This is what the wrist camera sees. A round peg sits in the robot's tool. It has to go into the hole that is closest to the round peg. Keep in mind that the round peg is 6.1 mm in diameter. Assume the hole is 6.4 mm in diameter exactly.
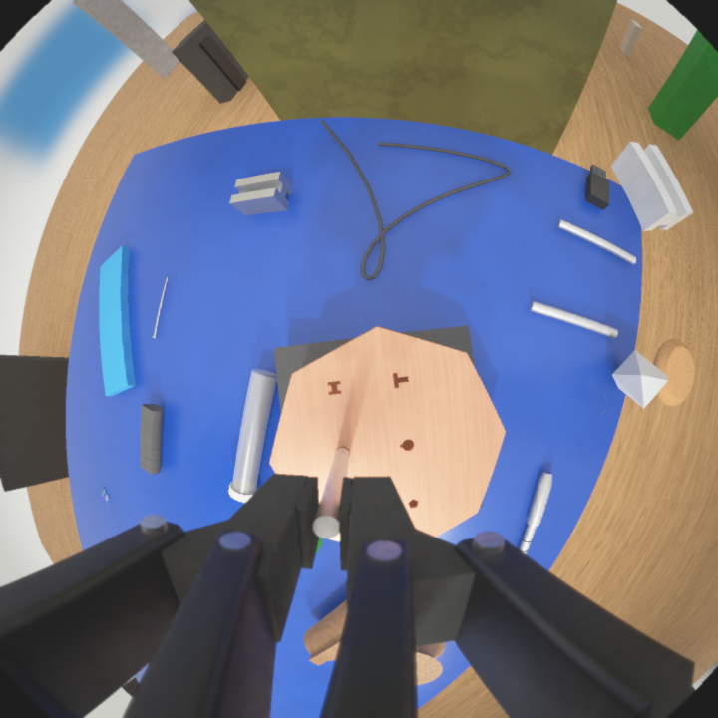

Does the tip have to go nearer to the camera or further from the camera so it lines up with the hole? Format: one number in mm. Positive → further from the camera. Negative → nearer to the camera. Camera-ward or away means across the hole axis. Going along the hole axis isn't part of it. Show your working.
Tip at [342, 454], hole at [342, 453]
Gap along the axis ≈ 2.4 mm
Pushed straight in, it lands at [342, 453]
Its miss has a component of 0.1 px nearer to the camera
Scale that way ≈ 2.21 px/mm
Offset = 0.1 / 2.21 = 0.0 mm
Final answer: 0.0
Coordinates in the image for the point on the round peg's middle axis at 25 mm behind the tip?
[338, 473]
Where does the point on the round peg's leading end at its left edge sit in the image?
[335, 453]
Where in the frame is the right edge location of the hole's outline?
[350, 454]
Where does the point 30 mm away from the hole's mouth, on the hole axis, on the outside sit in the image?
[337, 476]
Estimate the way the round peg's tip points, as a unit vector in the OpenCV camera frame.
[0.00, 0.06, 1.00]
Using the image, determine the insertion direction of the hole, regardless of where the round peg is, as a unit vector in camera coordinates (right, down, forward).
[0.00, 0.06, 1.00]
